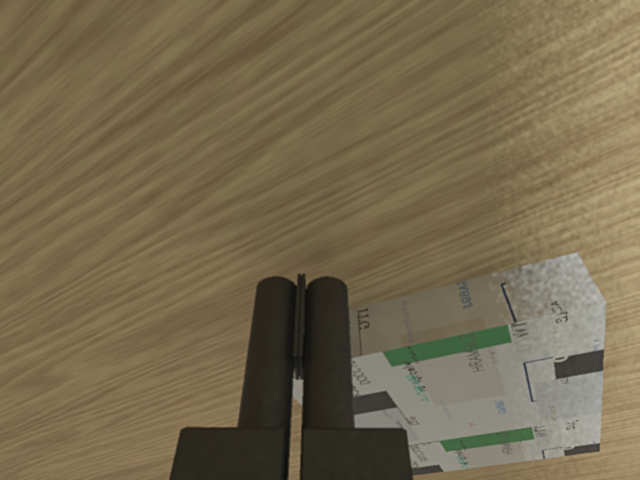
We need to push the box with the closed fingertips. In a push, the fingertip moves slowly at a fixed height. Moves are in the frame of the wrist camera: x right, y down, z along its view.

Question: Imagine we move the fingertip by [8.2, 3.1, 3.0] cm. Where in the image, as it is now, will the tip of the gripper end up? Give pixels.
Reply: [511, 356]

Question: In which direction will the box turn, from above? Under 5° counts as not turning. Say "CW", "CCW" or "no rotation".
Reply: CW

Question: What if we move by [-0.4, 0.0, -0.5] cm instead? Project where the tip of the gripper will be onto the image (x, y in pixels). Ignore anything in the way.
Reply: [289, 288]

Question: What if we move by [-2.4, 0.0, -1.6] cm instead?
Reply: [218, 292]

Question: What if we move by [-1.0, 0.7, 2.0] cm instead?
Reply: [276, 300]
